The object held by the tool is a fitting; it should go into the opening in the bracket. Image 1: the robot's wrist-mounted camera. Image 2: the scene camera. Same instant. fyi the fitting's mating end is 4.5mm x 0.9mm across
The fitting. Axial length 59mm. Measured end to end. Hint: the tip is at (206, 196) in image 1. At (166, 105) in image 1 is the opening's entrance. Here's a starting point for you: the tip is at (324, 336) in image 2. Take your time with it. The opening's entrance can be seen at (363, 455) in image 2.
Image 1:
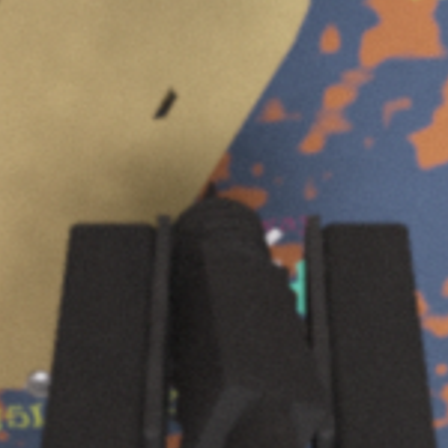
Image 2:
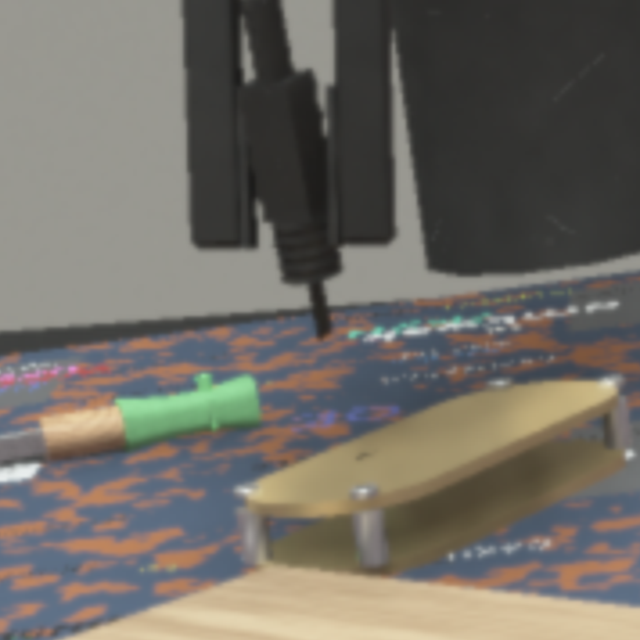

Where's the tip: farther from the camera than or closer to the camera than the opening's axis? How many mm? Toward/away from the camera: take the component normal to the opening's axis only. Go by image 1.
Closer, 0.5 mm
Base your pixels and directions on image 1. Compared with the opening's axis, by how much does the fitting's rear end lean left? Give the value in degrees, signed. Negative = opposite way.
-1
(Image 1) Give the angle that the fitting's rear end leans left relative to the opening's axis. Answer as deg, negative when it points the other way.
-1
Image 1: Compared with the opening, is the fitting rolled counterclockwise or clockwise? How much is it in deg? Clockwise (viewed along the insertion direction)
Counterclockwise, 5°
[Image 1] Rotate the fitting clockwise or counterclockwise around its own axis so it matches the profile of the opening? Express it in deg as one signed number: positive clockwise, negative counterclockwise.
+5
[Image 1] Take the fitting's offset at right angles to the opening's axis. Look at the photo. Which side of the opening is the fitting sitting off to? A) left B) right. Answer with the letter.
B
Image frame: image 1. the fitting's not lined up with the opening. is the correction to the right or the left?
to the left
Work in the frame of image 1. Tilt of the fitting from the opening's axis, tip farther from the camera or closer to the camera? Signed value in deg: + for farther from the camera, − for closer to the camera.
+9
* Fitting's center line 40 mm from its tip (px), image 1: (249, 406)
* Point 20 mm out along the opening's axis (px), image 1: (176, 196)
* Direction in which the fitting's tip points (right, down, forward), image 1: [-0.11, -0.48, 0.87]
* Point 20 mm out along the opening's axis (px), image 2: (346, 340)
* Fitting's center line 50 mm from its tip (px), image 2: (269, 45)
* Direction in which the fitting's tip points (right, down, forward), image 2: [0.17, 0.90, 0.41]
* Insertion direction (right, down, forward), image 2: [0.14, 0.95, 0.27]
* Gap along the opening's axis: 21.3 mm
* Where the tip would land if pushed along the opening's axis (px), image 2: (342, 459)
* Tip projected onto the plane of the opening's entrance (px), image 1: (193, 98)
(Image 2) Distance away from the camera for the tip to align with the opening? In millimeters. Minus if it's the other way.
+0.2
